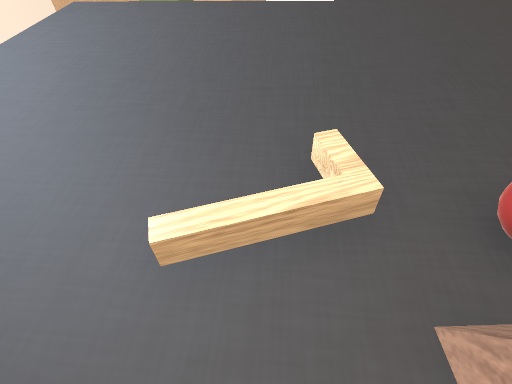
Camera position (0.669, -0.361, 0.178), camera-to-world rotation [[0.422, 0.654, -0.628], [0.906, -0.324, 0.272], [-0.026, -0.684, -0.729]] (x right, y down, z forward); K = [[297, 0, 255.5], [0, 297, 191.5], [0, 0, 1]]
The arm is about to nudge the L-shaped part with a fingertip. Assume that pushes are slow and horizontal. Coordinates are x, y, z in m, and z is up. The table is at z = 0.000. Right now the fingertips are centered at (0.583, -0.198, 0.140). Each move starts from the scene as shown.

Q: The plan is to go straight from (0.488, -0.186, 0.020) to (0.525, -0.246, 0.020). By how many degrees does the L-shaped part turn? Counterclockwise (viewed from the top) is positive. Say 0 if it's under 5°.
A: 0

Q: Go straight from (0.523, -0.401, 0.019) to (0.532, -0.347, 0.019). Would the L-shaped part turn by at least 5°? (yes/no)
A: no

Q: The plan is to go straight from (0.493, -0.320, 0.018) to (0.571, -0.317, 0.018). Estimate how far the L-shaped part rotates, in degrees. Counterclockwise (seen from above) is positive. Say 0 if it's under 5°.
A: 23

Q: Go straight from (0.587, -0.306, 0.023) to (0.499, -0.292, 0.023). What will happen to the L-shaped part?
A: It slides, and turns clockwise by about 40° (seen from above).

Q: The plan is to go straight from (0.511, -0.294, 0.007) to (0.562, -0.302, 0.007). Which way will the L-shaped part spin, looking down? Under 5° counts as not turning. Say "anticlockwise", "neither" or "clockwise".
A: anticlockwise

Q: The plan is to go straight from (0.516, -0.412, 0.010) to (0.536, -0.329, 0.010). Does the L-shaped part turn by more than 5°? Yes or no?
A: No

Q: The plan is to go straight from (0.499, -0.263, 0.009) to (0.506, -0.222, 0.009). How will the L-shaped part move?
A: It slides, and turns clockwise by about 10° (seen from above).

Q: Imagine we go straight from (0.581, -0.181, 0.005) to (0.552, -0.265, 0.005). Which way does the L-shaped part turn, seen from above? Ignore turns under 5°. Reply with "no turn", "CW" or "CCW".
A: no turn

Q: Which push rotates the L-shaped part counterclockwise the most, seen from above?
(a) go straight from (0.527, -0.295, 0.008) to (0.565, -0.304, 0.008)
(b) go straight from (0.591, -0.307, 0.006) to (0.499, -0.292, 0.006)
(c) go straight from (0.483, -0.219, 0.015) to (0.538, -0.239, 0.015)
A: (a)

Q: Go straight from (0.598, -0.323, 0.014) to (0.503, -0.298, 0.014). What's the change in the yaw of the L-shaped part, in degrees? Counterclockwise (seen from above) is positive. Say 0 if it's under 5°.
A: -41

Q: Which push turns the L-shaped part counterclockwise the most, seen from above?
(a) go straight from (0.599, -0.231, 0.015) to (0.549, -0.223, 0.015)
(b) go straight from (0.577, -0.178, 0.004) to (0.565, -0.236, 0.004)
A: (a)
